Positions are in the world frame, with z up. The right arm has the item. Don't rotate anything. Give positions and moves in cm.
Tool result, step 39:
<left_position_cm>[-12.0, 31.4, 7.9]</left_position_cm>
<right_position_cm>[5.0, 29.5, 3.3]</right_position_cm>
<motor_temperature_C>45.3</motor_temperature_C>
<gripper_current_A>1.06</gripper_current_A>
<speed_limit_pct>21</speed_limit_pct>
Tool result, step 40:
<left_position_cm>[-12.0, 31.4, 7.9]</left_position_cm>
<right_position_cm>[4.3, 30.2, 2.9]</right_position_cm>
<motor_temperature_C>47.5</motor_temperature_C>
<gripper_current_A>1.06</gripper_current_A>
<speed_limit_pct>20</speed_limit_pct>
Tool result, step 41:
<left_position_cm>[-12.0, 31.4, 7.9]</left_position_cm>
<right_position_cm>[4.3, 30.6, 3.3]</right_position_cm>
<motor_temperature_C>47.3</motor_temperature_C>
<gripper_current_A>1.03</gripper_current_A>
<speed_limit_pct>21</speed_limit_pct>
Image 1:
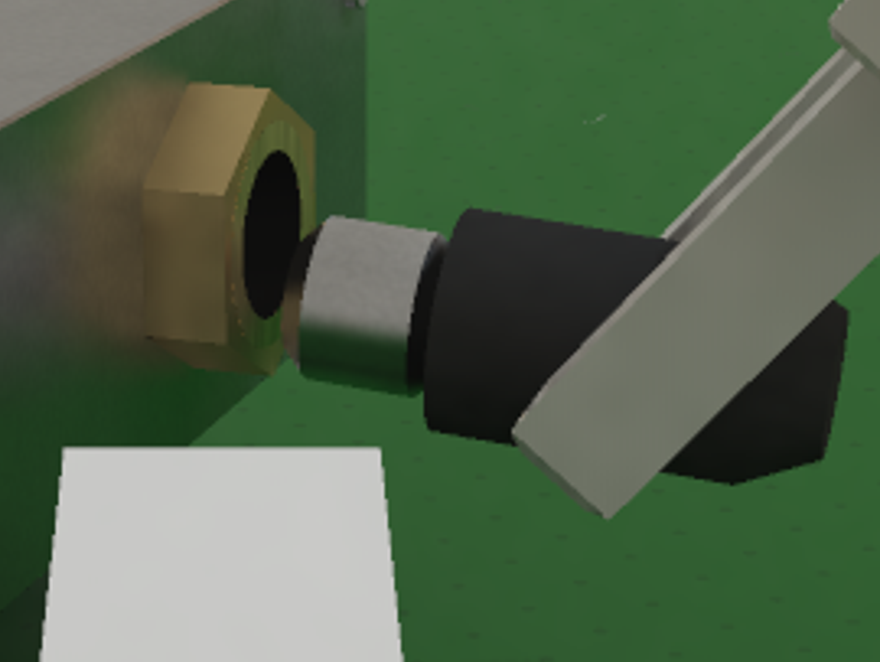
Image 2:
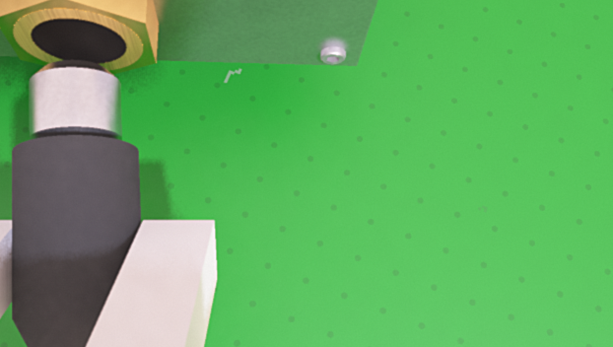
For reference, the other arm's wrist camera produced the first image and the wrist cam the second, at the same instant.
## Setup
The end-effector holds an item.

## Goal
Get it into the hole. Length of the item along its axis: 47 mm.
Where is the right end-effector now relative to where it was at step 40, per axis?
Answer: [0.0, 0.4, 0.4]
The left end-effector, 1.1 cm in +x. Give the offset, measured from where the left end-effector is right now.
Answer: [1.1, 0.0, 0.0]
